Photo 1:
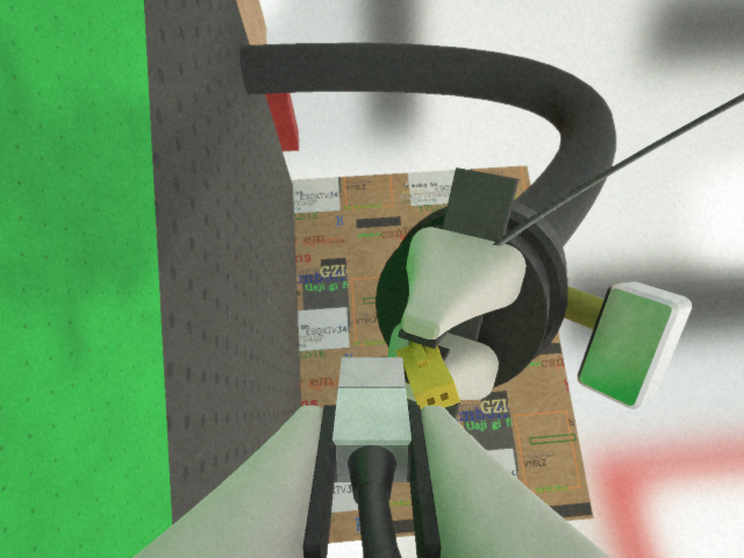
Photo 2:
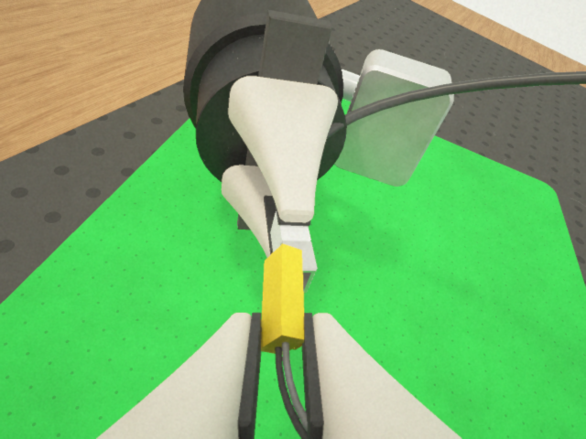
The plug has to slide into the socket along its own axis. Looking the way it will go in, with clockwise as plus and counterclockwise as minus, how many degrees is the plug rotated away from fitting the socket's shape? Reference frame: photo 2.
+19°
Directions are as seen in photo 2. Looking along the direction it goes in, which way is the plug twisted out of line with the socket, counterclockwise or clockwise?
It's twisted 19° clockwise out of line.
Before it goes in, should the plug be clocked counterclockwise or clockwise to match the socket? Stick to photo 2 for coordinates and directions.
counterclockwise
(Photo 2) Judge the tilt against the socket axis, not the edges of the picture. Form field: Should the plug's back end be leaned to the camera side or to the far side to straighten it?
The back end should be leaned 3° to the camera side.
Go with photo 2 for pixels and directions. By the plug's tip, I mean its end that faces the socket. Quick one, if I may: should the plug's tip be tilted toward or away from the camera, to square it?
Away
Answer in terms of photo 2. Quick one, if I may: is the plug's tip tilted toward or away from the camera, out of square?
Toward
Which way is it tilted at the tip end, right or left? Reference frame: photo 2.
right
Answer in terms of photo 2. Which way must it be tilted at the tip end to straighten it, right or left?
left
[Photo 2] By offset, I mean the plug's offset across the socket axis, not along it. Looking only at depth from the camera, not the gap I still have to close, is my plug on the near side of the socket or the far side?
It's on the near side.
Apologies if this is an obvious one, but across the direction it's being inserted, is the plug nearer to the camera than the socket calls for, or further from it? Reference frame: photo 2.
nearer
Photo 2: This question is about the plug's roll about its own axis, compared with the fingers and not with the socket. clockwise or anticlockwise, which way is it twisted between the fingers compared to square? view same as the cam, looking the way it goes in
clockwise
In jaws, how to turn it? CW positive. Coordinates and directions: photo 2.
-29°
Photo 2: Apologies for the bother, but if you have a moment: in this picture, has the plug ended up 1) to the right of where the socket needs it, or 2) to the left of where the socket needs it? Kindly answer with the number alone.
2
